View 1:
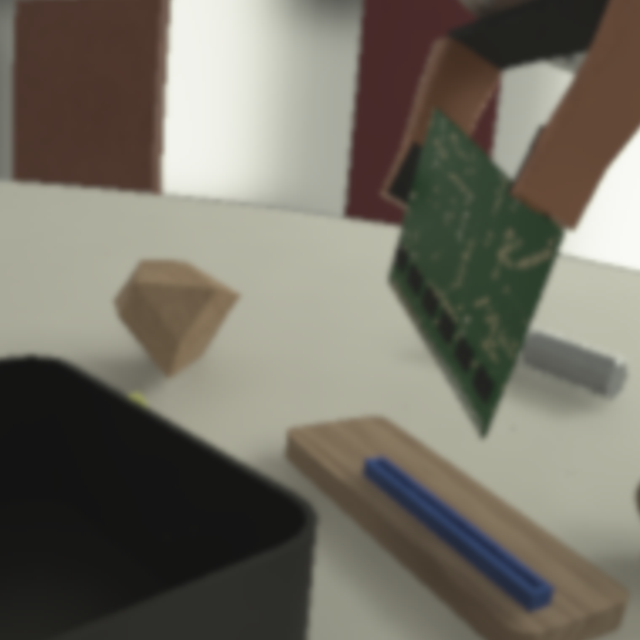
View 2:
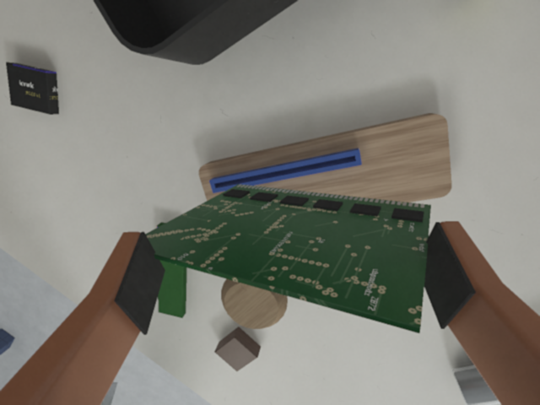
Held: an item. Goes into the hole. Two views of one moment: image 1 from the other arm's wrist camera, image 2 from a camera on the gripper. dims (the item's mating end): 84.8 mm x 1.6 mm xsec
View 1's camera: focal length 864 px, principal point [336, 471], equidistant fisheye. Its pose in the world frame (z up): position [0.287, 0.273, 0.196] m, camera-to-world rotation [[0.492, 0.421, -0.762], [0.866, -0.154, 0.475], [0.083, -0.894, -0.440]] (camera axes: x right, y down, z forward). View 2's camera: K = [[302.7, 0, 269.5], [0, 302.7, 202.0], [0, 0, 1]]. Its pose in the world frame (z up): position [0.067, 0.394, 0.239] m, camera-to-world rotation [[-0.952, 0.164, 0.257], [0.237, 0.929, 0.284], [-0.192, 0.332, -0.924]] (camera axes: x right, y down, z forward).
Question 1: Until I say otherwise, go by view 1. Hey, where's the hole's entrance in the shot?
[449, 517]
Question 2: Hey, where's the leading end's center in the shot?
[430, 351]
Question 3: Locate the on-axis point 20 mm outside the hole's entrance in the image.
[459, 460]
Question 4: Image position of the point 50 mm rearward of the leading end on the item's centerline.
[476, 211]
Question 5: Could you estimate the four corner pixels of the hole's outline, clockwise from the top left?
[374, 462], [382, 460], [541, 584], [533, 587]
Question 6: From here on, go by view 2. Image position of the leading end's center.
[320, 194]
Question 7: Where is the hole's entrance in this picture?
[280, 173]
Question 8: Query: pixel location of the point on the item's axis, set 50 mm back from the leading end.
[265, 248]
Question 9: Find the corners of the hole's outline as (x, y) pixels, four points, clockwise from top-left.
[214, 183], [354, 155], [355, 161], [216, 188]
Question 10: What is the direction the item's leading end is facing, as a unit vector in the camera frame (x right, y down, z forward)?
[0.46, -0.34, 0.82]
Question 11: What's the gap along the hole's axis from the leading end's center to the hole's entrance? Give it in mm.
46 mm
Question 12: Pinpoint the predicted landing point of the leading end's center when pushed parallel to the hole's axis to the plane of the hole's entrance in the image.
[323, 169]
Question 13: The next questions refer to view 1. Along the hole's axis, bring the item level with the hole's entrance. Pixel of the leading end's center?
[413, 481]
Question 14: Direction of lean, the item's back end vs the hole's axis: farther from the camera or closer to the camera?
closer
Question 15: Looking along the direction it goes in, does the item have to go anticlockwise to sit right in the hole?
Yes
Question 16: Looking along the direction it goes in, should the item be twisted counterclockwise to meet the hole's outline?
Yes.
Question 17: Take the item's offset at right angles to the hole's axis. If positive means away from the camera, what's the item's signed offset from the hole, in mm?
+21 mm
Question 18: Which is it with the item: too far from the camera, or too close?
Too far from the camera, 21 mm.
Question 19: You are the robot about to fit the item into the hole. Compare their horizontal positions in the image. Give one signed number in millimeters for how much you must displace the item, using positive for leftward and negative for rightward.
-13 mm
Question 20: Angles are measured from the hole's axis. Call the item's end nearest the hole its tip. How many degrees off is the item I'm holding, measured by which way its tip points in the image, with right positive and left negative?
-10°
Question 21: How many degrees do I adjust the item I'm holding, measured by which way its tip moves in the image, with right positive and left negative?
10°
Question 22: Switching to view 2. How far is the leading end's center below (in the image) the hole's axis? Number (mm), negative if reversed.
-3
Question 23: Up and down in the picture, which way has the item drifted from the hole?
Up
